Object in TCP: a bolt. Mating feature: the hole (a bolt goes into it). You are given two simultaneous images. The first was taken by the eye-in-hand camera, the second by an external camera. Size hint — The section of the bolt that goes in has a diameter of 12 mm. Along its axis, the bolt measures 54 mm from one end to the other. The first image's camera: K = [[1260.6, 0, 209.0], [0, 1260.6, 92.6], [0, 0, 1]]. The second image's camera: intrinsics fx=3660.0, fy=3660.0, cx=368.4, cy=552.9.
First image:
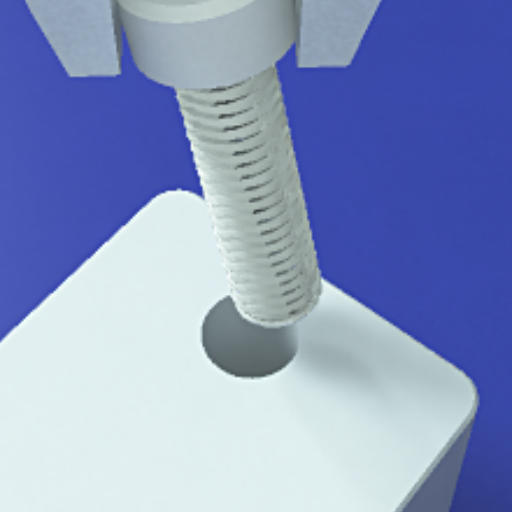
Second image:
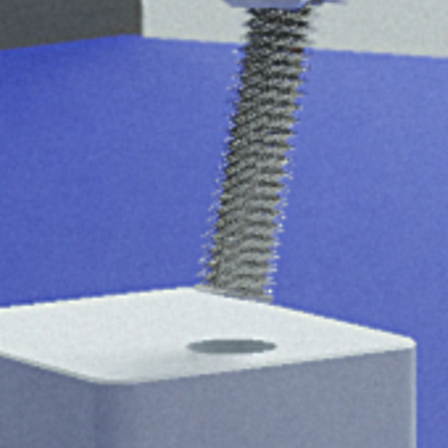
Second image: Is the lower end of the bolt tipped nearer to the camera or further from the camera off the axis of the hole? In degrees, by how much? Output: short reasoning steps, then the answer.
If it were straight, the bolt would be seen about 81° from end-on
It's seen about 88° from end-on
Its rear end leans 88 - 81 = 7° further from the camera, so its lower end points nearer to the camera
=> 7° nearer
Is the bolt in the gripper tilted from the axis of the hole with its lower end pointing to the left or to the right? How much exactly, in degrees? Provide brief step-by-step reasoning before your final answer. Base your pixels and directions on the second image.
Lower end at (232, 297)
30 mm back along its center line: (268, 89)
If it were straight, that would be at (231, 87)
The difference has a component of 37.0 px to the right
At about 7.04 px/mm, that's 37.0 / 7.04 = 5.3 mm
Its rear end leans asin(5.3 / 30) = 10° that way, so its lower end points to the left
=> 10° left
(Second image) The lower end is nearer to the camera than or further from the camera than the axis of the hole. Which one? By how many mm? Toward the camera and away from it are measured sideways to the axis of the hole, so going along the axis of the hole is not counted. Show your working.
The second image: lower end at (232, 297), hole at (231, 346)
The first image: lower end at (277, 293), hole at (250, 333)
Let g be the gap along the axis, d the offset away from the second image's camera, and s the offset to the right in the second image
s ≈ 0.3 mm
In the second image it looks 7.1 mm out along the axis: 0.98 g + 0.18 d = 7.1
In the first image it looks 3.5 mm across the axis (right is positive): -0.96 d - 0.29 s = 3.5
Solving: g = 7.9 mm, d = -3.7 mm
=> 3.7 mm nearer
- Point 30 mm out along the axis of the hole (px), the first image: (250, 199)
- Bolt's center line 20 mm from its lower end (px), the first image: (251, 186)
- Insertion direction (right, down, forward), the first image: [0.03, 0.66, 0.75]
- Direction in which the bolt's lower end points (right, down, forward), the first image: [0.19, 0.75, 0.64]
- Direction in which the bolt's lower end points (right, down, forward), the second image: [-0.17, 0.98, 0.10]
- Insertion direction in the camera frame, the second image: [0.00, 0.97, 0.23]
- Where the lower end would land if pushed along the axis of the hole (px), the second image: (233, 351)
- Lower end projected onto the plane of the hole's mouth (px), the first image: (277, 325)
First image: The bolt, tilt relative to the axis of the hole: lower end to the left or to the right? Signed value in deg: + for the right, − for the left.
10
